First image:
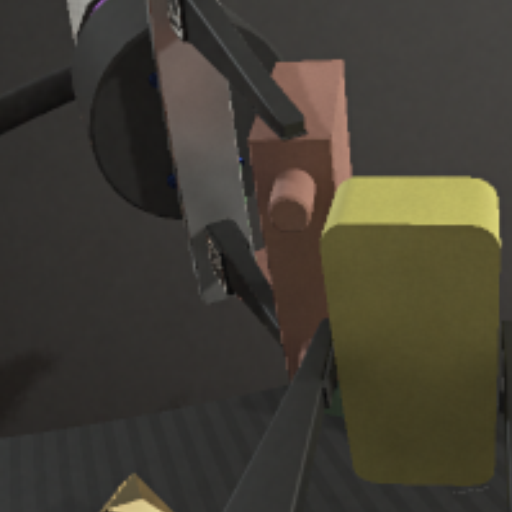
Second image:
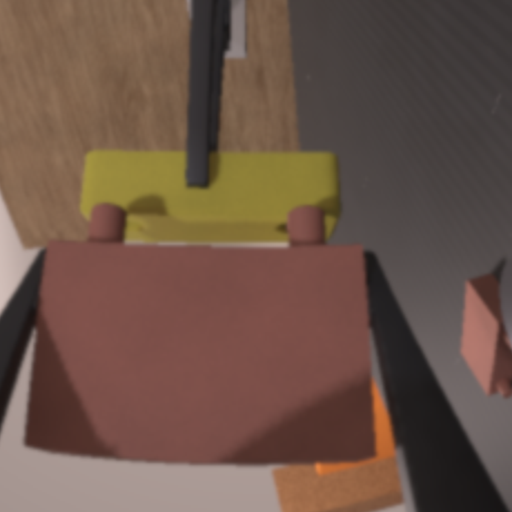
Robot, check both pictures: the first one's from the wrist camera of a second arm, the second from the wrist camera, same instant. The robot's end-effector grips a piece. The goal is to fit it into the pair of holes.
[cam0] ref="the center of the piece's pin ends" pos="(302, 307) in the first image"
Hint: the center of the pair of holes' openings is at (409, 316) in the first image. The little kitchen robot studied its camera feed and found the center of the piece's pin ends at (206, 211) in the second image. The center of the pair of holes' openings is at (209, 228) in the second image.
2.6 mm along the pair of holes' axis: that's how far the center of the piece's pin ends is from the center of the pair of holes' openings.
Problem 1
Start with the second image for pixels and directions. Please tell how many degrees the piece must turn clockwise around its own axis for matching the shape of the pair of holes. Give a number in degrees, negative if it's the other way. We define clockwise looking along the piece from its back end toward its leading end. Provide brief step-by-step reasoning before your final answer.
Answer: Across its leading end, its midline runs from (92, 208) to (323, 211)
Matched to the pair of holes, that would run from (92, 208) to (323, 211)
So it's rolled about 0°
So: 0
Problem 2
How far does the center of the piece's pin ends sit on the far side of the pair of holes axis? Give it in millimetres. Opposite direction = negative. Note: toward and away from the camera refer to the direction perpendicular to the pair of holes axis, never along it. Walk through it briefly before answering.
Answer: The second image: leading end at (206, 211), pair of holes at (209, 228)
The first image: leading end at (302, 307), pair of holes at (409, 316)
Let g be the gap along the axis, d the offset away from the second image's camera, and s the offset to the right in the second image
s ≈ -0.7 mm
In the second image it looks -3.6 mm out along the axis: 0.96 g + 0.28 d = -3.6
In the first image it looks -21.2 mm across the axis (right is positive): 0.98 d + 0.21 s = -21.2
Solving: g = 2.5 mm, d = -21.5 mm
So: -21.5
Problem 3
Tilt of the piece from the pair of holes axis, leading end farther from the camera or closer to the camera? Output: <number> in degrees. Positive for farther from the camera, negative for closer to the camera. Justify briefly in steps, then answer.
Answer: If it were straight, the piece would be seen about 72° from end-on
It's seen about 65° from end-on
Its back end leans 72 - 65 = 7° closer to the camera, so its leading end points farther from the camera
So: 7
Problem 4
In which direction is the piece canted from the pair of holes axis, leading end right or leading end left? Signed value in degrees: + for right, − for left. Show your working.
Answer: Leading end at (206, 211)
50 mm back along its center line: (200, 443)
If it were straight, that would be at (202, 443)
The difference has a component of 2.3 px left
At about 5.17 px/mm, that's 2.3 / 5.17 = 0.4 mm
Its back end leans asin(0.4 / 50) = 0° that way
So: 0
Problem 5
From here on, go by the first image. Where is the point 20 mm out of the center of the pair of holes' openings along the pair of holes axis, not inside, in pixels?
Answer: (416, 256)
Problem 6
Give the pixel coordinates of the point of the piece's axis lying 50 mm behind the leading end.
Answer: (319, 183)
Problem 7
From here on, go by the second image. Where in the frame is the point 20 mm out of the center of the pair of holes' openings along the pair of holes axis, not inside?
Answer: (207, 306)
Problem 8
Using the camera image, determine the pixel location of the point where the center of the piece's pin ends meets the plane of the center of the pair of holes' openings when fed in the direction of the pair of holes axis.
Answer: (207, 200)
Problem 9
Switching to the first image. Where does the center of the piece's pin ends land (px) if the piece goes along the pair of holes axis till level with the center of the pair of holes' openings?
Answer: (300, 315)
